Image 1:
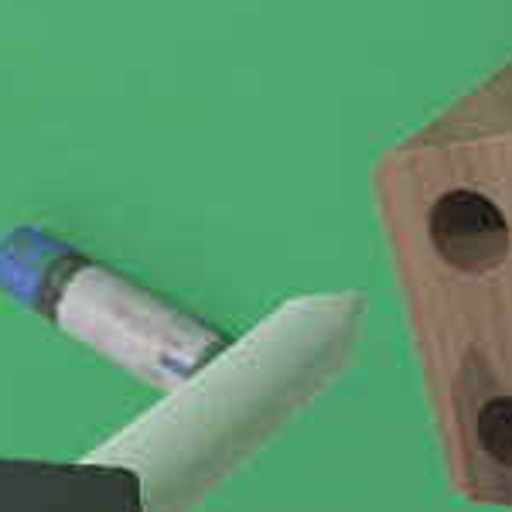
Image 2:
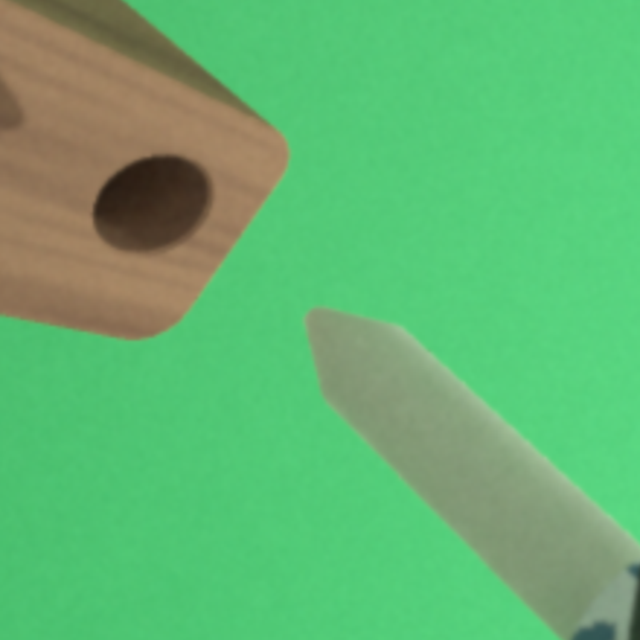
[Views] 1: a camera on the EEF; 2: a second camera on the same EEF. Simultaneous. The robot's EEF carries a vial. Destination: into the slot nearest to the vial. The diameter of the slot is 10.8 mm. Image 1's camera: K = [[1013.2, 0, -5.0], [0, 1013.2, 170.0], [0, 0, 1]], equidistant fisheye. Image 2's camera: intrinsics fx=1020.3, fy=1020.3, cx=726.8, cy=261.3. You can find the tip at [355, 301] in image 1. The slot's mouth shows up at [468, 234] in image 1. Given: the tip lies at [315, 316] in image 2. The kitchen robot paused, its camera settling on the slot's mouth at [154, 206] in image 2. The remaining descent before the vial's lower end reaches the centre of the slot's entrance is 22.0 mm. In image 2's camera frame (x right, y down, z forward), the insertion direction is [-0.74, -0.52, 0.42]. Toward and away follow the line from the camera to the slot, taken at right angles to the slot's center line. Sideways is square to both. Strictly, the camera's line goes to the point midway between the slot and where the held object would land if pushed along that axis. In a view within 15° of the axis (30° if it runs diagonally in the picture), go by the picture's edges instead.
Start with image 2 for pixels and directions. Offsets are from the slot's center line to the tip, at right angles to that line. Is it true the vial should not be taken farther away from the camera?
Yes
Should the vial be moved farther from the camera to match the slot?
No
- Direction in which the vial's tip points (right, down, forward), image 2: [-0.74, -0.52, 0.43]
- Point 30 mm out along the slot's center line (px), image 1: [338, 357]
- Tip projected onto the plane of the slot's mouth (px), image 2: [187, 194]
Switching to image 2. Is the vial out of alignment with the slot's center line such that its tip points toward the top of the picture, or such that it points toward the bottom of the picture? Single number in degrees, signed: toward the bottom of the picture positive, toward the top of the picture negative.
0
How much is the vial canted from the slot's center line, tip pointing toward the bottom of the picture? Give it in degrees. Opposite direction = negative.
0
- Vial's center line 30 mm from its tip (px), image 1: [170, 458]
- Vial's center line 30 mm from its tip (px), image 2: [537, 530]
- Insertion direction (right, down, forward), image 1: [0.74, -0.35, 0.57]
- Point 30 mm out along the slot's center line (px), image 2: [334, 385]
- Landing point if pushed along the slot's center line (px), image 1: [447, 218]
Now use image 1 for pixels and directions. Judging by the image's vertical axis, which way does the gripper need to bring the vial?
Down
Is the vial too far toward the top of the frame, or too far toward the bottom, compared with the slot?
Too far toward the top
